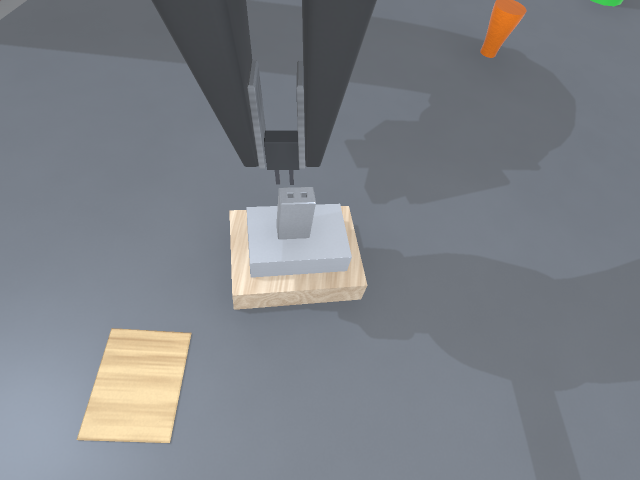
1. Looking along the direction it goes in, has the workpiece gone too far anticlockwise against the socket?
No

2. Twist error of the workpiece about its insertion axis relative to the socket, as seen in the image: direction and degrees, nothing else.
clockwise 7.7°

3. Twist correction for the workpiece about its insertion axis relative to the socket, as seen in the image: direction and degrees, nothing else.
counterclockwise 7.7°

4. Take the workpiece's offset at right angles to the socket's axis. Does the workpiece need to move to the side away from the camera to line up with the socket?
No

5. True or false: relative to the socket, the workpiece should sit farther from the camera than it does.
False

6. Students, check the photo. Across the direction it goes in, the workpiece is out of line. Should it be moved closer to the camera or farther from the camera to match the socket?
Closer

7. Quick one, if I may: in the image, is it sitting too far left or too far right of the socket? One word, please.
left

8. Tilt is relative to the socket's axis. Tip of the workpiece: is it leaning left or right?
Right.

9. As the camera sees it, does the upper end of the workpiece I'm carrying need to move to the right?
Yes
